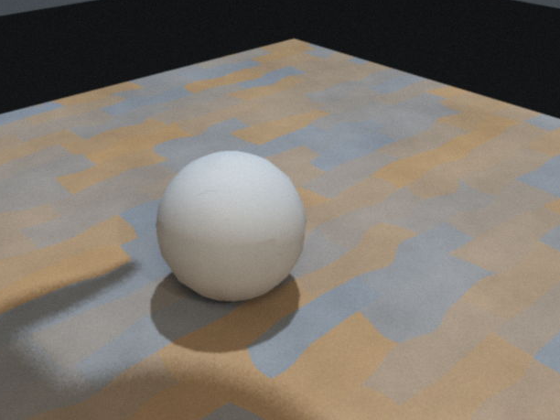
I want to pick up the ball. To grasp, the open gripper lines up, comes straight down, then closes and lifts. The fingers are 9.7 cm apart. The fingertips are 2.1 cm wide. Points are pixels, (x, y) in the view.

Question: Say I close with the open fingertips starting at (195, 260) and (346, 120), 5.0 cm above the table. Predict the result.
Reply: The fingers miss it, and close on air.
